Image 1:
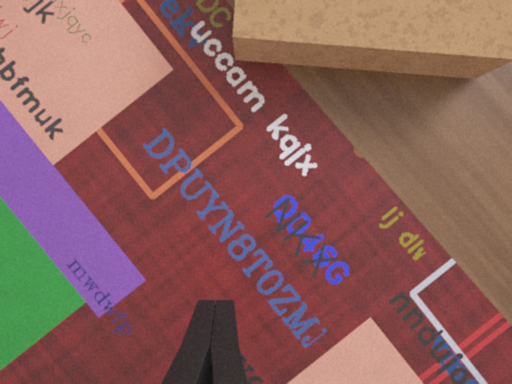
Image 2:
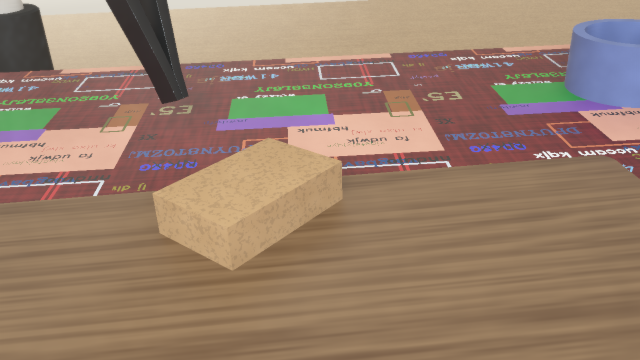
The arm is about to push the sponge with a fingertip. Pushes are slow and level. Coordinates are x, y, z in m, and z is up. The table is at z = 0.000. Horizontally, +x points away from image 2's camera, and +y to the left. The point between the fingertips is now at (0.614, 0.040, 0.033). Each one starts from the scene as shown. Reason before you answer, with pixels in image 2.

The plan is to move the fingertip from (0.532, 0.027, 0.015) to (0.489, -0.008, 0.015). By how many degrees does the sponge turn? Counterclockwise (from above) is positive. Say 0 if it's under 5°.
Center of mass: (252, 196)
Path: (172, 174) to (218, 207)
Looking along the push, its line passes 0.023 m right of the center of mass.
Pushing on the right turns it counterclockwise.
Answer: 30

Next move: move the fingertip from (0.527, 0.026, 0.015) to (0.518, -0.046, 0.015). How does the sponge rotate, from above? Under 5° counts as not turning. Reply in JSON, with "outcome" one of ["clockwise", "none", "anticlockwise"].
Center of mass: (252, 196)
Path: (171, 177) to (290, 180)
Looking along the push, its line passes 0.015 m left of the center of mass.
Pushing on the left turns it clockwise.
Answer: {"outcome": "clockwise"}

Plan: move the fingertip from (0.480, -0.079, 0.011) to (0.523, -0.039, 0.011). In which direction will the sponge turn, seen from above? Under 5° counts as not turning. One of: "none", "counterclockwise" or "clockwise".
Center of mass: (252, 196)
Path: (349, 219) to (279, 183)
Looking along the push, its line passes 0.023 m right of the center of mass.
Pushing on the right turns it counterclockwise.
Answer: counterclockwise

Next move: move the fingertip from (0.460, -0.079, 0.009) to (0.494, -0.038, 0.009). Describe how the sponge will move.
Center of mass: (252, 196)
Path: (352, 243) to (275, 211)
The line of the push goes through the center of mass.
That leaves almost no lever to turn it.
Answer: It slides along with almost no turn.

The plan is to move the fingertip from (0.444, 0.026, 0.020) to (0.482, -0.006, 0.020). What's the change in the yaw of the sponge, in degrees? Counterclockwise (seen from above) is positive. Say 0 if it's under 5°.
Center of mass: (252, 196)
Path: (132, 249) to (211, 206)
The line of the push goes through the center of mass.
That leaves almost no lever to turn it.
Answer: 0
